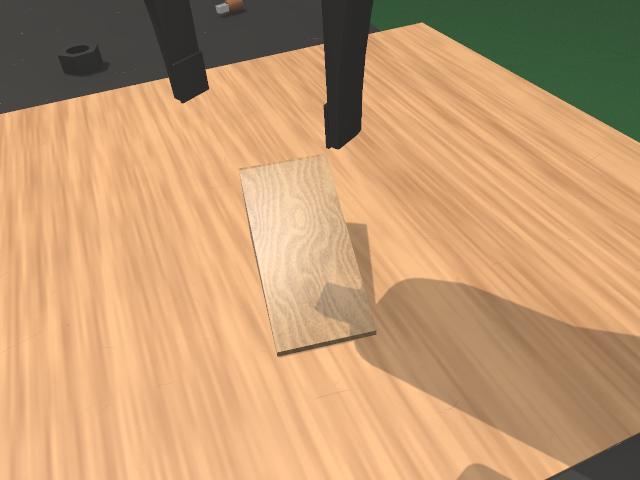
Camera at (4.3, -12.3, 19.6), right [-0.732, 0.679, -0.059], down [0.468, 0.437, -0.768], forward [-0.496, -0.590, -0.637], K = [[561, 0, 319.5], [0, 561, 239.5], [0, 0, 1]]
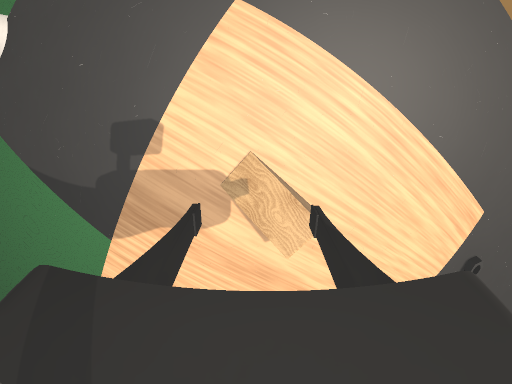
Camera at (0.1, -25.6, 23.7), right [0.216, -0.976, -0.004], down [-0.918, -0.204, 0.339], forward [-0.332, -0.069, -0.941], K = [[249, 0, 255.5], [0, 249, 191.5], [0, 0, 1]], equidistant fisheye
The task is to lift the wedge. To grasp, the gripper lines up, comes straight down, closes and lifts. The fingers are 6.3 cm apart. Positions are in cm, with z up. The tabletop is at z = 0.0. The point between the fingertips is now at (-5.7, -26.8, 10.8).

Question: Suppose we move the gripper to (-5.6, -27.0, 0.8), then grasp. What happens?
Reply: It slips out of the fingers as they lift.
